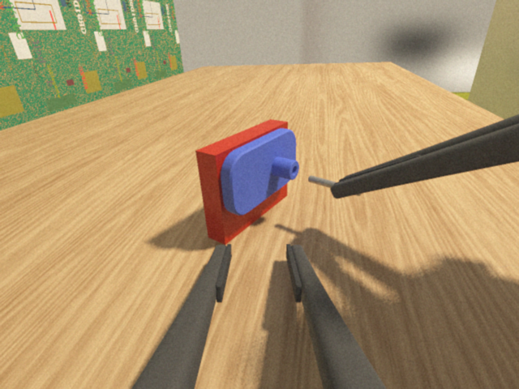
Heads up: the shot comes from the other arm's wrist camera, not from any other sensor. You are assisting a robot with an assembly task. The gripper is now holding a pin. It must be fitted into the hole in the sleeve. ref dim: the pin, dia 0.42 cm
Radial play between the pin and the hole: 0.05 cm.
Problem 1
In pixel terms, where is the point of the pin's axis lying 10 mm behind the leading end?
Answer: (324, 182)
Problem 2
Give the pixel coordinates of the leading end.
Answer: (309, 178)
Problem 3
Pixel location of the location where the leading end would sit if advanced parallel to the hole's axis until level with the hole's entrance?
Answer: (295, 175)
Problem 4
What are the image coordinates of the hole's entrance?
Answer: (294, 170)
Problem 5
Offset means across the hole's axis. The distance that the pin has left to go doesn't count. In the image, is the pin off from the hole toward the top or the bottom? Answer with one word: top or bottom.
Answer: bottom
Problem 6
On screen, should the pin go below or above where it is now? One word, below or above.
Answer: above
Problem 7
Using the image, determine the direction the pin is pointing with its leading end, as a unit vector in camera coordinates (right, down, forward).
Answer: [-0.78, -0.28, 0.55]
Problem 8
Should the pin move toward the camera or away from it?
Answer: toward
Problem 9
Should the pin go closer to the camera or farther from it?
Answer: Closer
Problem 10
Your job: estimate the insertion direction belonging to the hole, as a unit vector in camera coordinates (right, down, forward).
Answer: [-0.81, -0.25, 0.52]
